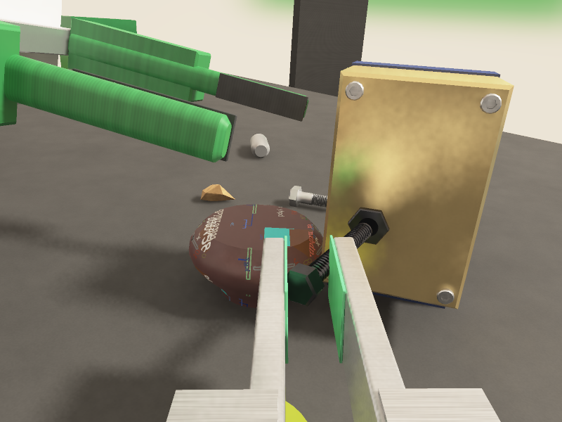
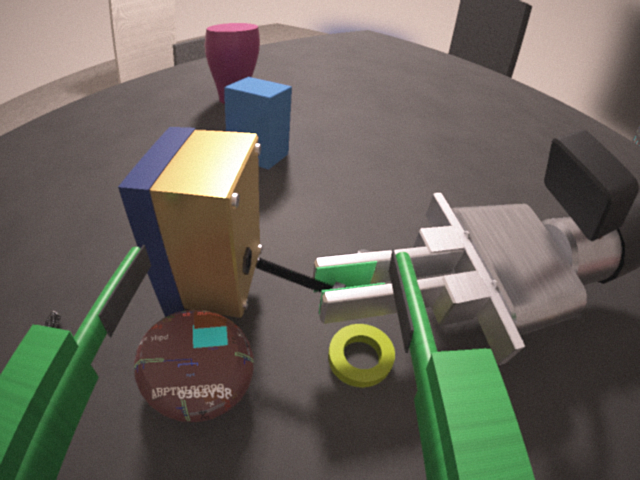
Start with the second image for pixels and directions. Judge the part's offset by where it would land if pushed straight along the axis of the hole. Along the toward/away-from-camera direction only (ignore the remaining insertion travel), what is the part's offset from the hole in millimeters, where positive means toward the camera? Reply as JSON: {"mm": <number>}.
{"mm": 1.0}
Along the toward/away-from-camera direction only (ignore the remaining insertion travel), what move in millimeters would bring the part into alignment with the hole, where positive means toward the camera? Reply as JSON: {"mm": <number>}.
{"mm": -1.0}
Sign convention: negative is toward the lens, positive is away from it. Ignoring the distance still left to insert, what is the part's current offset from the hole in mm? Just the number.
-1.0
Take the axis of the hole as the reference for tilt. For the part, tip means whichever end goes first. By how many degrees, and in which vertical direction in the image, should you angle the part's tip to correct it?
13° down
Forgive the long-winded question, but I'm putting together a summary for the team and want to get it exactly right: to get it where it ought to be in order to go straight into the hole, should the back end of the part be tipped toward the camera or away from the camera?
Away
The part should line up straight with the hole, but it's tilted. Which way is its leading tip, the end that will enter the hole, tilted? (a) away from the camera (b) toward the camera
a
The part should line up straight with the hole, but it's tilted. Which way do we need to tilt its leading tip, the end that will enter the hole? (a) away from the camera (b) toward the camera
b
